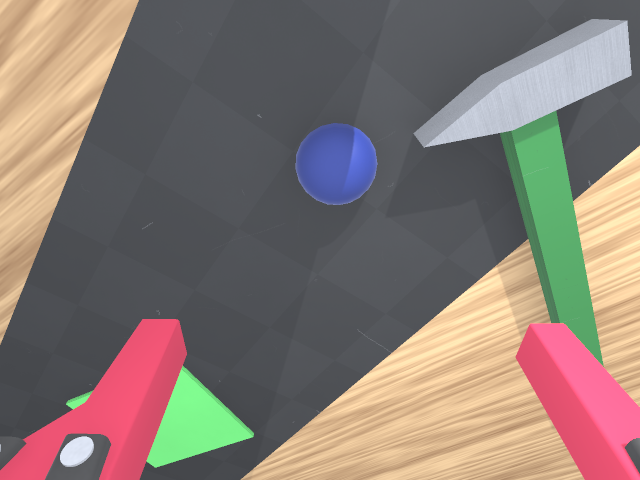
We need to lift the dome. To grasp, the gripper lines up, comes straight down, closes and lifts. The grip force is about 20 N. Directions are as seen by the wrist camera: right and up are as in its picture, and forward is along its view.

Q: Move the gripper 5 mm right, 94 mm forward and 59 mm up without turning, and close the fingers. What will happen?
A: It slips out of the fingers as they lift.

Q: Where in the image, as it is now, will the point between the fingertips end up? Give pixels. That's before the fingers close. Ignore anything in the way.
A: (346, 169)

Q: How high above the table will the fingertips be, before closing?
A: 17 mm
